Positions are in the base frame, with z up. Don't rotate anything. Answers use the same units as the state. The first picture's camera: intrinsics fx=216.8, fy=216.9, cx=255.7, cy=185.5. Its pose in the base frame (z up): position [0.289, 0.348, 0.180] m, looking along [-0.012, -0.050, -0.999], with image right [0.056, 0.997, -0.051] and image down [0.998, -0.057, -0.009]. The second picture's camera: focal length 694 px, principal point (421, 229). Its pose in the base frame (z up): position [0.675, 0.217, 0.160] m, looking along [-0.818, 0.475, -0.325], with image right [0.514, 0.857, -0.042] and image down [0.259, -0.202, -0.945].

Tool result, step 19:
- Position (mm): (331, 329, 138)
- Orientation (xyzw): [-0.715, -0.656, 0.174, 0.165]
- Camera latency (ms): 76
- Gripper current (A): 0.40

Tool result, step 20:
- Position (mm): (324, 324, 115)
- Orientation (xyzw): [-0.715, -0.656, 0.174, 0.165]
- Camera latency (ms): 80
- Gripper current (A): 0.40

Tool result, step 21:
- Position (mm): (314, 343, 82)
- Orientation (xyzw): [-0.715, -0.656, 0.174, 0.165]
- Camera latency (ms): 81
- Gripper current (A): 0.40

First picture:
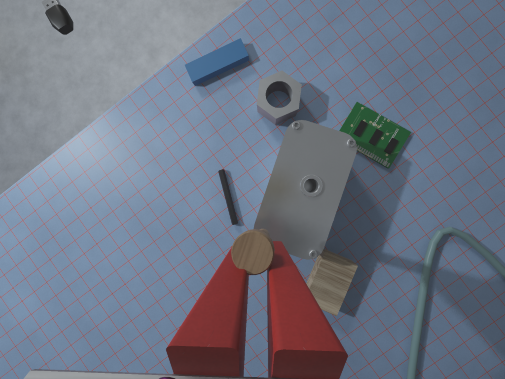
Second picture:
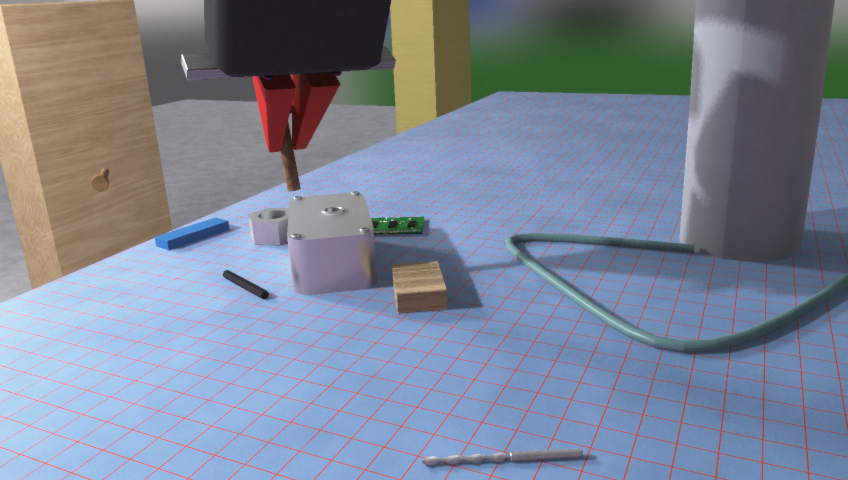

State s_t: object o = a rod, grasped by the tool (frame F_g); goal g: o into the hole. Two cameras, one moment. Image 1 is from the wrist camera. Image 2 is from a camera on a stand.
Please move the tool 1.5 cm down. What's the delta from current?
(0, 0, -15)

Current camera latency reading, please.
81 ms

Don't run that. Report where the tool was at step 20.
(324, 324, 115)

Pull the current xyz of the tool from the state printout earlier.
(314, 343, 82)
